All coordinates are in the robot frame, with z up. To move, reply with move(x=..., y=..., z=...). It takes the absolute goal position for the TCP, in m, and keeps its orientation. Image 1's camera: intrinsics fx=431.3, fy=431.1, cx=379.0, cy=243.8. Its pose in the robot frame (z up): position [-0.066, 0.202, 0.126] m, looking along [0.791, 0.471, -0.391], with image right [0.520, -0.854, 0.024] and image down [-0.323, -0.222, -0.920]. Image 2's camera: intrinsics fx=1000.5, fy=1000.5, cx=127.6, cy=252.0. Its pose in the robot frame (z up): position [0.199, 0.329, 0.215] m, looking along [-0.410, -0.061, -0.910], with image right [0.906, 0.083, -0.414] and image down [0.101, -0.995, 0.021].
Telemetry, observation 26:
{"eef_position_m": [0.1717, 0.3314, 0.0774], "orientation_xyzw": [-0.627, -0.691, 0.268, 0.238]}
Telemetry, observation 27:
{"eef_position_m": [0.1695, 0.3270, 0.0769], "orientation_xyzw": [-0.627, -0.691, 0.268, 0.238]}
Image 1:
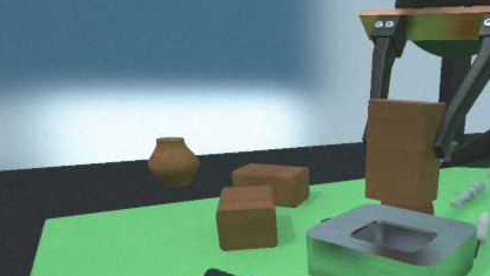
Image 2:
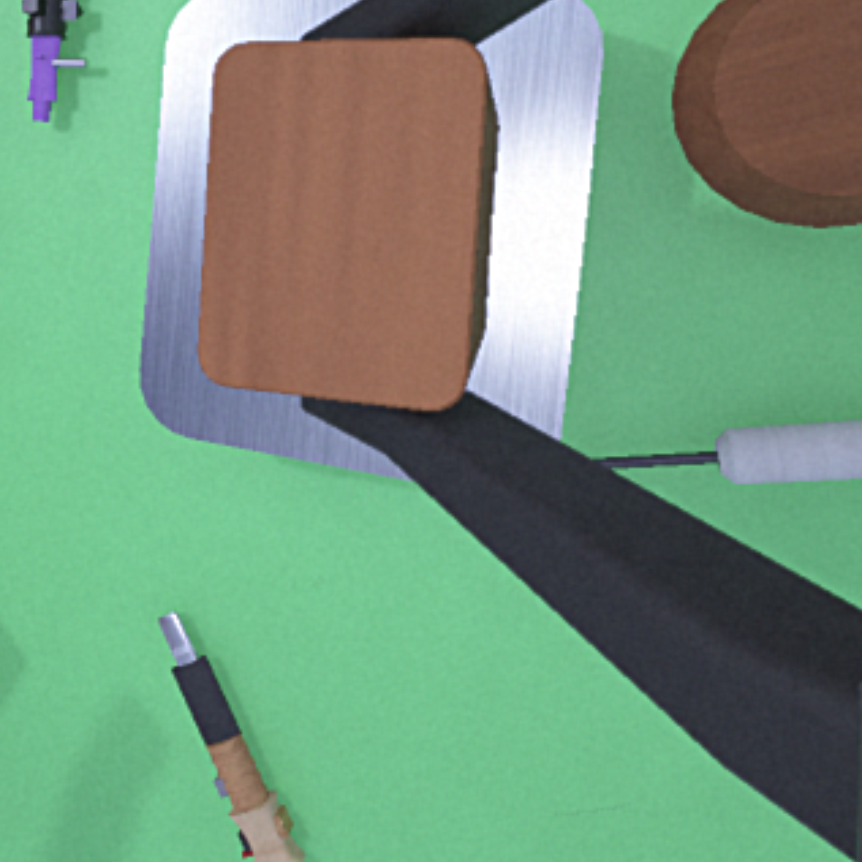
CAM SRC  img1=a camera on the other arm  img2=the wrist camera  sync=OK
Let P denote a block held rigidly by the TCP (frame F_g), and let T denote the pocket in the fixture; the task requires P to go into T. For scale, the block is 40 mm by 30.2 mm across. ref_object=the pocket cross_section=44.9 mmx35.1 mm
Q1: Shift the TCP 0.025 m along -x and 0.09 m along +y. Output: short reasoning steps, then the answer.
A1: Now at [0.1695, 0.3270, 0.0769]
Move by [-0.0250, 0.0900, 0.0000]
x: 0.1695 - 0.0250 = 0.1445
y: 0.3270 + 0.0900 = 0.4170
z: 0.0769 + 0.0000 = 0.0769
Answer: move(x=0.1445, y=0.4170, z=0.0769)
